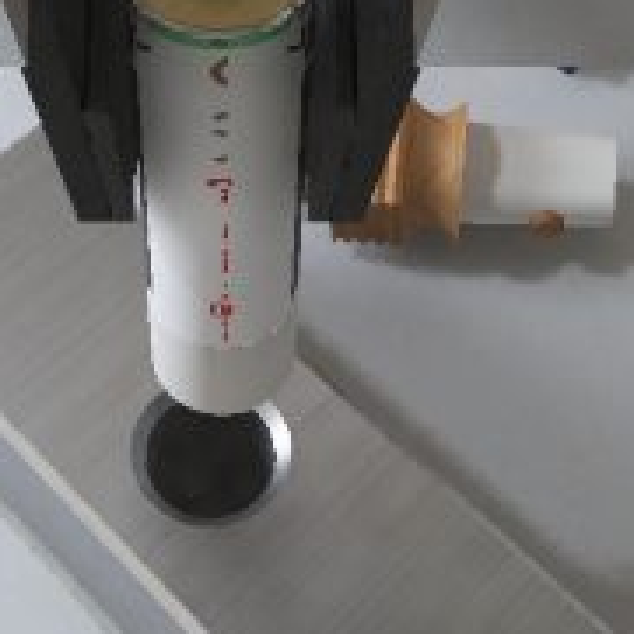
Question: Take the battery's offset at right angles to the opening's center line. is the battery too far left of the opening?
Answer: no

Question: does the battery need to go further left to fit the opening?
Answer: yes

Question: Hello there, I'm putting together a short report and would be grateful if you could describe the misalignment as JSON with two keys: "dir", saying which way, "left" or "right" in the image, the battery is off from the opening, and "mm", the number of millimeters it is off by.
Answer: {"dir": "right", "mm": 1.8}

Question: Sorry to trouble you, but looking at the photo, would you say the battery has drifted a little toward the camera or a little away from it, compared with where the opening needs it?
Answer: away

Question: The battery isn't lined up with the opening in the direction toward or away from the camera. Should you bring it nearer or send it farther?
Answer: Nearer

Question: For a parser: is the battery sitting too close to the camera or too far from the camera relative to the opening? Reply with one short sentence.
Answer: It is too far from the camera.

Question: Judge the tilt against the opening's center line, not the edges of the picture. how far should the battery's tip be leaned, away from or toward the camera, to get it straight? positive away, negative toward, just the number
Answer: +6°

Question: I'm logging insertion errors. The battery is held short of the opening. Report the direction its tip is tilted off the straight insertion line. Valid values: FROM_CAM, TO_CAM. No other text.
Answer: TO_CAM
